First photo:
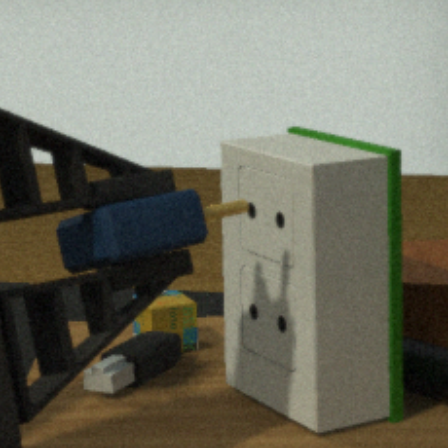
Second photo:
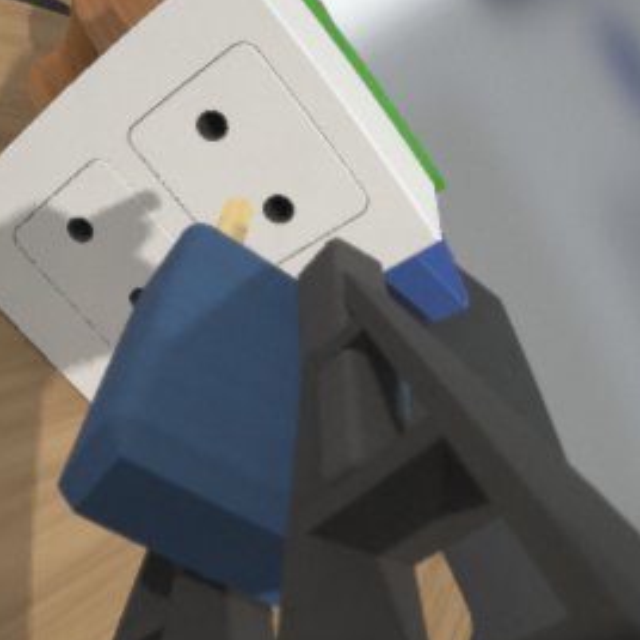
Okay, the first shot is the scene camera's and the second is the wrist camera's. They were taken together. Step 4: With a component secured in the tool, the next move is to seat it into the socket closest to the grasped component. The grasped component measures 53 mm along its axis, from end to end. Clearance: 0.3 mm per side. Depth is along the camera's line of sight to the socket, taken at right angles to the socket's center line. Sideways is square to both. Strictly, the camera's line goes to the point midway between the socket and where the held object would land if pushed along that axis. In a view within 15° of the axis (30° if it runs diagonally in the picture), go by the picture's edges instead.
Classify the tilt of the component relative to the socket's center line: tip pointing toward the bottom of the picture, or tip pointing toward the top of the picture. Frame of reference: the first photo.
up
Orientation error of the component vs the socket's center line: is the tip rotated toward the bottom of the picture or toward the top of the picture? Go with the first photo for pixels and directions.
up
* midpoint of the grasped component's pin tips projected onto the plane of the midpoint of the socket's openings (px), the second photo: [306, 196]
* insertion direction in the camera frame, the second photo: [0.18, -0.58, 0.80]
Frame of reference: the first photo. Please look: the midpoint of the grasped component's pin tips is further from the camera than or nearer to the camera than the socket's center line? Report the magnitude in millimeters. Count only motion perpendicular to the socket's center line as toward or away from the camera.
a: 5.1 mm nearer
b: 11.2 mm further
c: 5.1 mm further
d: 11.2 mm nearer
d
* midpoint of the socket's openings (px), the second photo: [245, 168]
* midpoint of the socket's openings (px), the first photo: [265, 215]
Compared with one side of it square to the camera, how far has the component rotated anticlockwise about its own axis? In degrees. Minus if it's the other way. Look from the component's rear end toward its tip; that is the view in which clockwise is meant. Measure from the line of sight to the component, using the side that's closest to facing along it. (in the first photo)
2
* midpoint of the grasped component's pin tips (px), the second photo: [291, 241]
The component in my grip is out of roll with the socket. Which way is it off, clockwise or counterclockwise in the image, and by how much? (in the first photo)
Counterclockwise, by 17°.
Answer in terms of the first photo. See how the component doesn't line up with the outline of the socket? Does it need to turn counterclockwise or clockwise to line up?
clockwise
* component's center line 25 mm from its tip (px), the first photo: [162, 224]
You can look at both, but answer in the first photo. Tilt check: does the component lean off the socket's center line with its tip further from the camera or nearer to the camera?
further
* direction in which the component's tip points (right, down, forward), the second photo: [0.14, -0.67, 0.73]
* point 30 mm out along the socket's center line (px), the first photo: [183, 226]
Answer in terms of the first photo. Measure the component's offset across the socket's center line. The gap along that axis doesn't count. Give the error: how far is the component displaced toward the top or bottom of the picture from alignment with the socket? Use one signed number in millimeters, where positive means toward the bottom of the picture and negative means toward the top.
-3.2 mm
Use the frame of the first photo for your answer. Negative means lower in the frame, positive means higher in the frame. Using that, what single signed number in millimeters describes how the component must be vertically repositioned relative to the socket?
-3.2 mm
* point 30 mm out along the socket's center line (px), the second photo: [202, 241]
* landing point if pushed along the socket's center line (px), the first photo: [280, 203]
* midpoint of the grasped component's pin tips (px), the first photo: [229, 210]
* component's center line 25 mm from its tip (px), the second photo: [269, 351]
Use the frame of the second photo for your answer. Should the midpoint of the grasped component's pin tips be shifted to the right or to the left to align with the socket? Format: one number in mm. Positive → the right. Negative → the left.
-11.6
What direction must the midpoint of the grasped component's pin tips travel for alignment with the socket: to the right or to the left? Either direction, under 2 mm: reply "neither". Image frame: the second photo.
left
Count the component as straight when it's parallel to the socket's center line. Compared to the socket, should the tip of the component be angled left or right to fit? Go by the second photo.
Right.
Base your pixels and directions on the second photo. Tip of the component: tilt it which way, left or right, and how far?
4° to the right
